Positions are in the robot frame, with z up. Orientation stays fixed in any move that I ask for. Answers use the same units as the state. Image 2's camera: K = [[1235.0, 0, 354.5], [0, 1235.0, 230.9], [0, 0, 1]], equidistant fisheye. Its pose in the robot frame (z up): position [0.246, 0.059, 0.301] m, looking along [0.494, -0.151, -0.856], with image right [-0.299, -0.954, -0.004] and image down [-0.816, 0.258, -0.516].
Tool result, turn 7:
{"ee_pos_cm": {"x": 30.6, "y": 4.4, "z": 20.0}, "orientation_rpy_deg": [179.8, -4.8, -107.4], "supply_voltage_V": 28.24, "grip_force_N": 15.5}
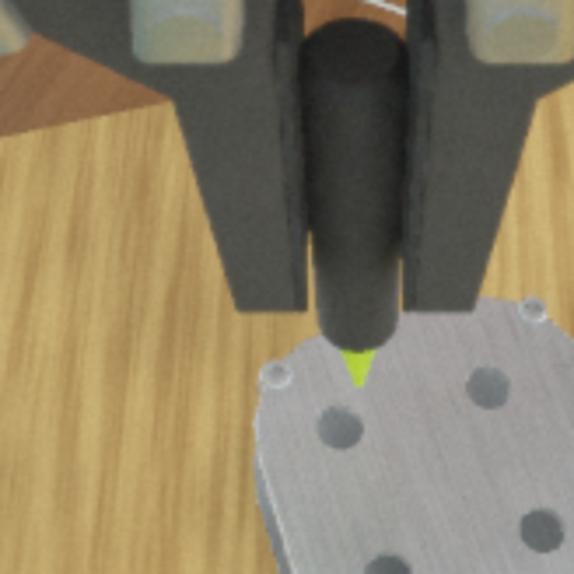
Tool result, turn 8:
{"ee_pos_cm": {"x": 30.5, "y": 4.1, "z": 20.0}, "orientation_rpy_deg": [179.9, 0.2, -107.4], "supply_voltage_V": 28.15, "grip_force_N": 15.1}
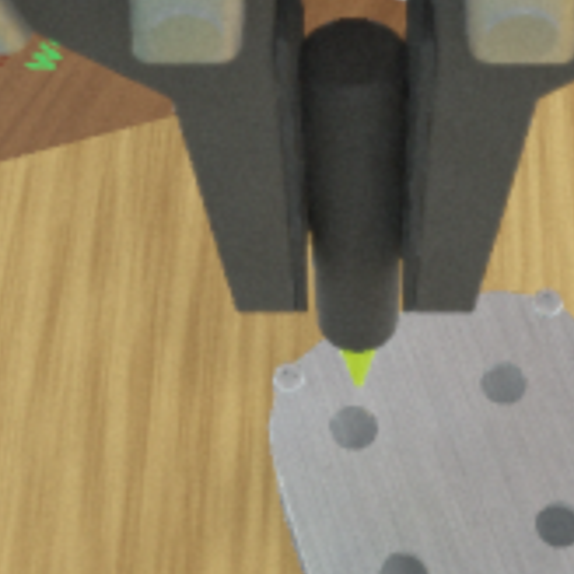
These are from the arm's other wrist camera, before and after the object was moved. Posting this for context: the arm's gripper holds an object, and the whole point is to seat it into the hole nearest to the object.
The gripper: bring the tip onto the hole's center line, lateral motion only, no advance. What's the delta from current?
{"x": 0.3, "y": 0.0, "z": 0.0}
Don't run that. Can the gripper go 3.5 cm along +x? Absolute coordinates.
{"x": 34.0, "y": 4.1, "z": 20.0}
